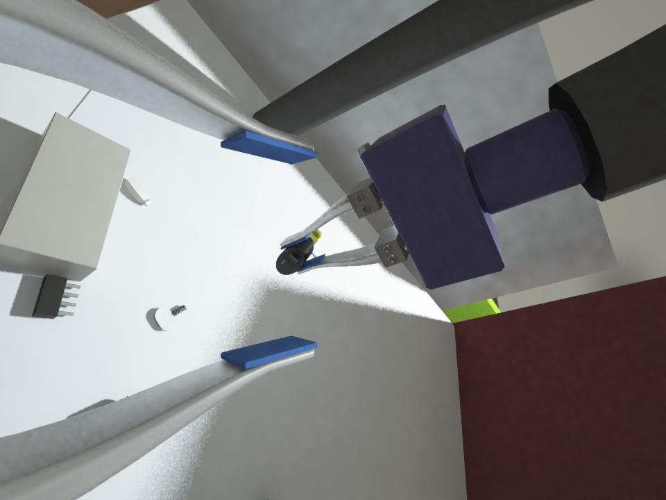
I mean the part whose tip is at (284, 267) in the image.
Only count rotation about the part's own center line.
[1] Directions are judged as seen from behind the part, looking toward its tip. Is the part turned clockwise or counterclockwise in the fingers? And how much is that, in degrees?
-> 17.7° clockwise

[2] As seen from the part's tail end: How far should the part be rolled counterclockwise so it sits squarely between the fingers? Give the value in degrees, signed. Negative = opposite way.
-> 17.7

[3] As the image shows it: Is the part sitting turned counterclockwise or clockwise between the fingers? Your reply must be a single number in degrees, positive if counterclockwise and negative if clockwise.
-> 17.7

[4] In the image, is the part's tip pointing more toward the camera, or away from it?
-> Toward
